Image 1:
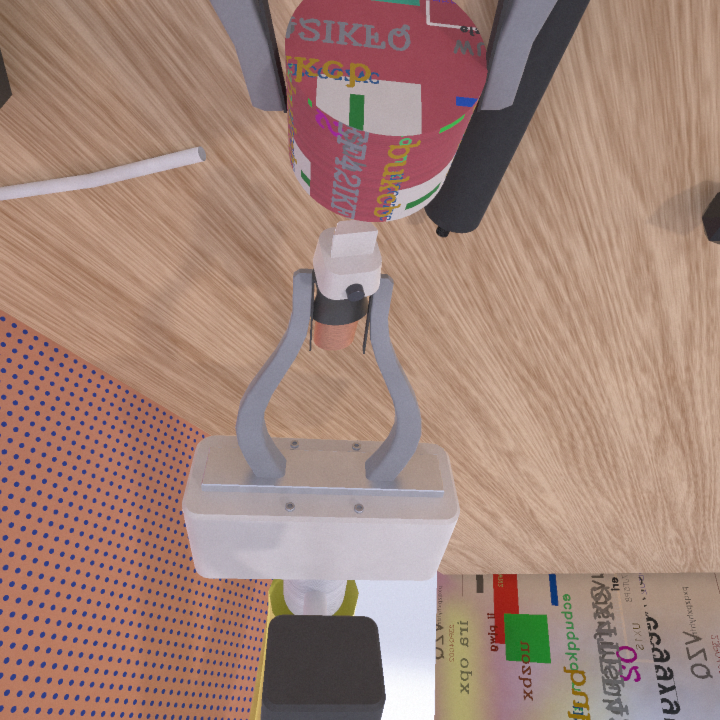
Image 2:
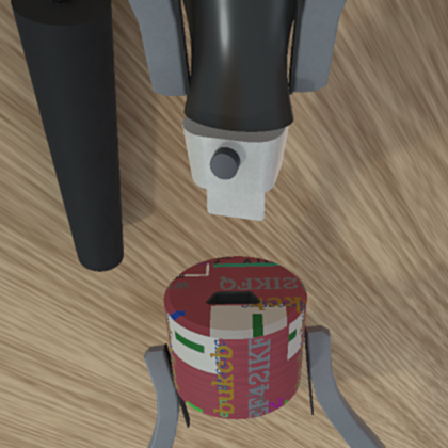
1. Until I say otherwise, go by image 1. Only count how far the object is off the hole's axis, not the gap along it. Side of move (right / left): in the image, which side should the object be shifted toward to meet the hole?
Right
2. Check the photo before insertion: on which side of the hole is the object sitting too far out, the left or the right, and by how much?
The left, 1 mm
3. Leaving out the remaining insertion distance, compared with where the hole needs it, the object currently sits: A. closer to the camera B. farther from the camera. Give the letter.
A
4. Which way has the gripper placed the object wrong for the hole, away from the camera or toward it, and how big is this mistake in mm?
Toward the camera, 2 mm.
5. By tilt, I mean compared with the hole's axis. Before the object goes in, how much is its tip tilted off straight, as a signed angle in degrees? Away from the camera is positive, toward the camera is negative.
+9°
